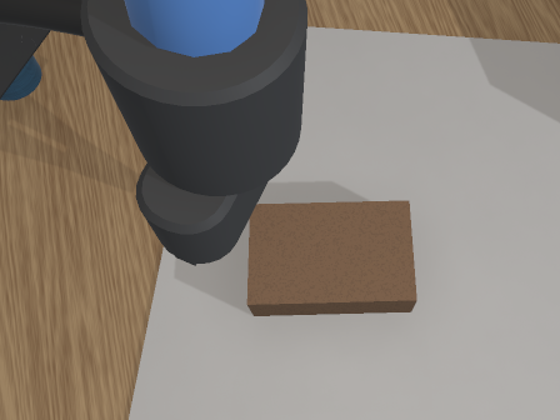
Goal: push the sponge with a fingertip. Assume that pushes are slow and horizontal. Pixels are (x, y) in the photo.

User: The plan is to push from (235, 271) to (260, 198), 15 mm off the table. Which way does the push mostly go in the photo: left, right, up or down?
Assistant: up

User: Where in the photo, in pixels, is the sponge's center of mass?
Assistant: (331, 258)

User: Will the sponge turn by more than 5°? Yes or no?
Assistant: Yes
